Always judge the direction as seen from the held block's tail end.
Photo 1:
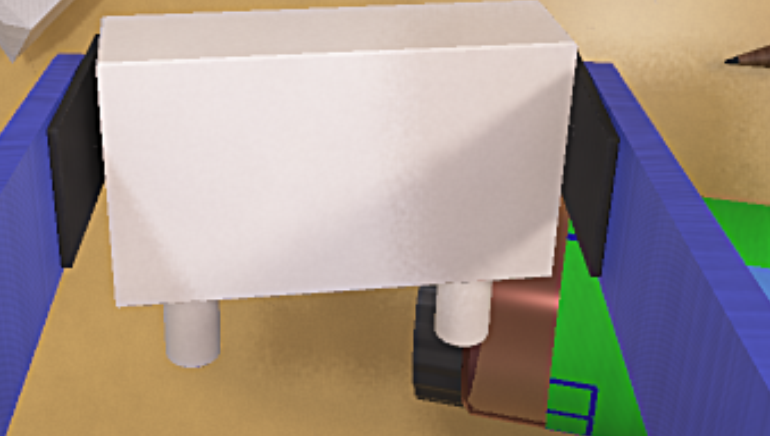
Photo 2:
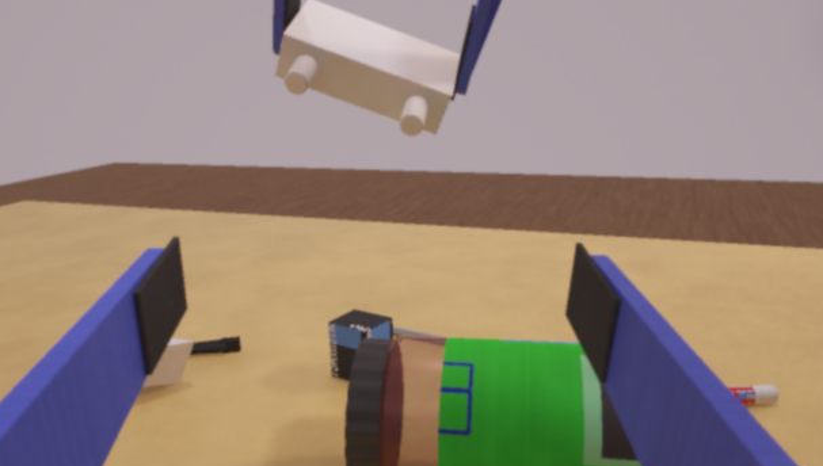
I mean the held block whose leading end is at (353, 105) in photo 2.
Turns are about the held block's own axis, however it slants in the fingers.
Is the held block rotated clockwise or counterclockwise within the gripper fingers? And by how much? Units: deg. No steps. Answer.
Counterclockwise, 9 deg
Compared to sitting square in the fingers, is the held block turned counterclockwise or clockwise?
Counterclockwise
